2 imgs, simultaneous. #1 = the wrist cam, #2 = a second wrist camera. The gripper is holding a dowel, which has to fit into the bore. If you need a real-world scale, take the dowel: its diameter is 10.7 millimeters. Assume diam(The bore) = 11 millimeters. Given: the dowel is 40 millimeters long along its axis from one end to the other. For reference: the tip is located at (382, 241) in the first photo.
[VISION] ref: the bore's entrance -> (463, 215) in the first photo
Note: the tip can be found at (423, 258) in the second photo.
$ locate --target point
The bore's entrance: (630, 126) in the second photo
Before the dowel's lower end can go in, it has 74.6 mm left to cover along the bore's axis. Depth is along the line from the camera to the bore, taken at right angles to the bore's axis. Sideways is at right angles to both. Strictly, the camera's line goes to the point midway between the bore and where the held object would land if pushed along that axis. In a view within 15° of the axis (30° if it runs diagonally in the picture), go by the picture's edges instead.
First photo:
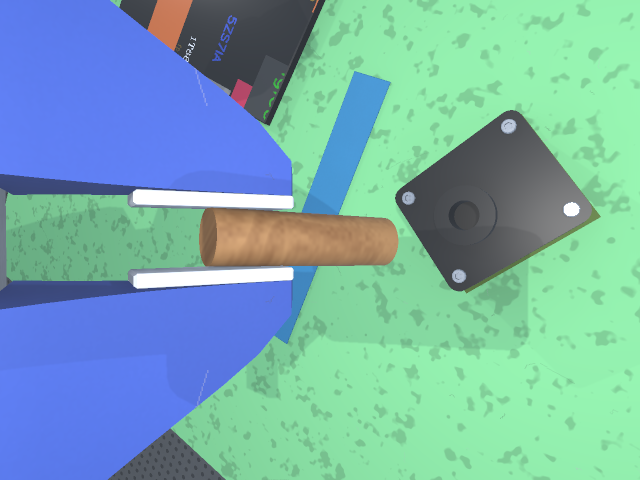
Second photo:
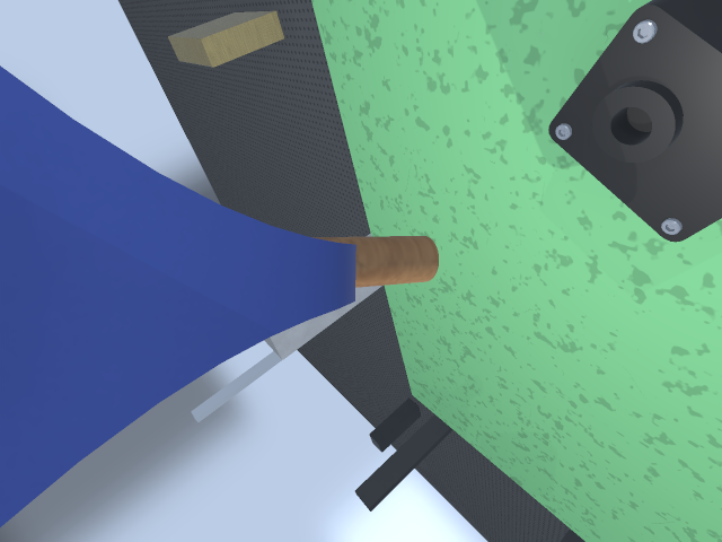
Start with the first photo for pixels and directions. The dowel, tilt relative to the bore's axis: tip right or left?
right
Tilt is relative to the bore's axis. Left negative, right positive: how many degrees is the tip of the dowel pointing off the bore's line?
29.7°
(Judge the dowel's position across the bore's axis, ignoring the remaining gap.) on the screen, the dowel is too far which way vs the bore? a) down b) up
a
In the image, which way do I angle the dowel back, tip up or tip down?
Tip up
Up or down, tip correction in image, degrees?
Up 1.9°
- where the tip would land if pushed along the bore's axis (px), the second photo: (600, 126)
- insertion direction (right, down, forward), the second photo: [0.76, -0.54, 0.37]
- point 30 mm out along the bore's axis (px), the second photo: (569, 174)
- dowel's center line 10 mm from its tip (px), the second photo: (387, 260)
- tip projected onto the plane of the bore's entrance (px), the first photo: (457, 237)
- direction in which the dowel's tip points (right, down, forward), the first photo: [0.86, 0.02, 0.51]
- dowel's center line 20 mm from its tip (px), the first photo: (304, 239)
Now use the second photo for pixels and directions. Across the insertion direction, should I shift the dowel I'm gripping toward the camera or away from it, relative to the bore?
I should shift it toward the camera.
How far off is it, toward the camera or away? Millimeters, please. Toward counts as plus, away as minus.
-6.6 mm
